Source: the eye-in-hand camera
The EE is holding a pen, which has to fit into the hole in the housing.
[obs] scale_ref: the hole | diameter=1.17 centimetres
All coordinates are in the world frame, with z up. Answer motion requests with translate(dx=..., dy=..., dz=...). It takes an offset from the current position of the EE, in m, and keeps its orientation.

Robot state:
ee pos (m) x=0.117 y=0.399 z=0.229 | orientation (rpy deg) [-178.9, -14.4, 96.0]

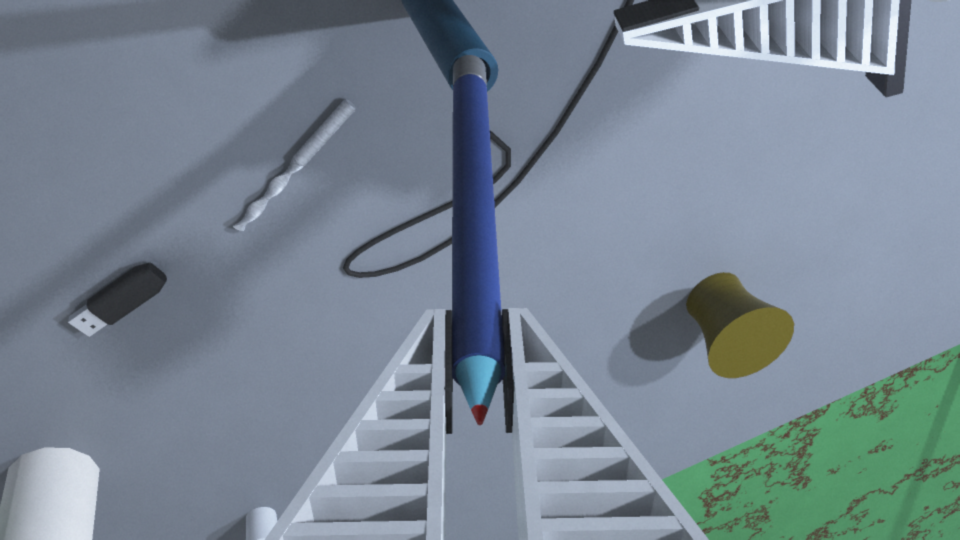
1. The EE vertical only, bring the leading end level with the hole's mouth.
translate(dx=0.000, dy=0.000, dz=-0.001)
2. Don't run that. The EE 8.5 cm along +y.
translate(dx=0.000, dy=0.085, dz=0.000)
